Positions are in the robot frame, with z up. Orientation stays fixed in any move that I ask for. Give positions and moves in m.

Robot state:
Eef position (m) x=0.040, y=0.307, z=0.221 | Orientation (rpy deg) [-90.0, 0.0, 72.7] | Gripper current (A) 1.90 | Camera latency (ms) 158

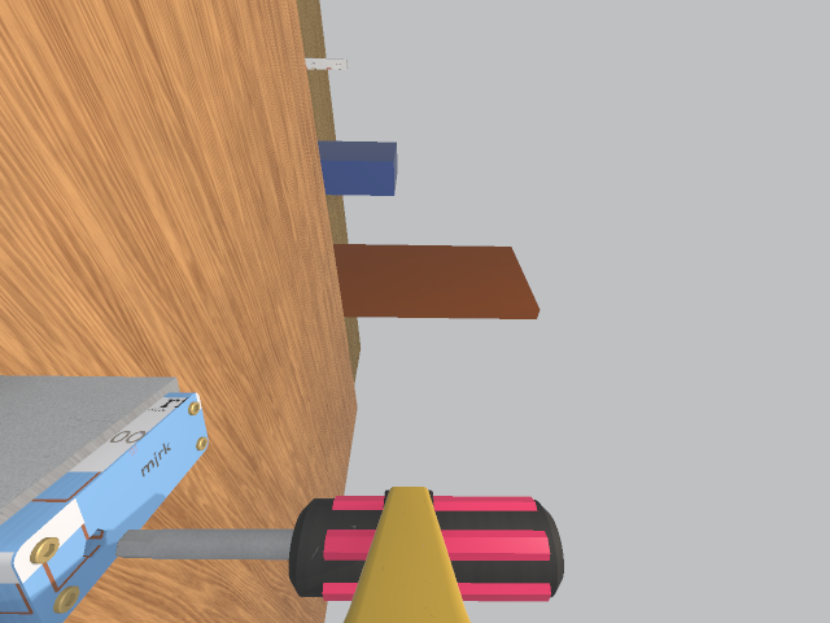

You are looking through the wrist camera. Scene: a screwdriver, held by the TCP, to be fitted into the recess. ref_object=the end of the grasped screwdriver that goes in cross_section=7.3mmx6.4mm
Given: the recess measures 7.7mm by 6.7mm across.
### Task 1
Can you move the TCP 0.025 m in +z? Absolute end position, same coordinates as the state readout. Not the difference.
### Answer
x=0.040, y=0.307, z=0.246

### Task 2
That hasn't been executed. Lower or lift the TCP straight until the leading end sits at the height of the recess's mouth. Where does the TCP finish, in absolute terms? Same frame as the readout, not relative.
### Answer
x=0.040, y=0.307, z=0.213
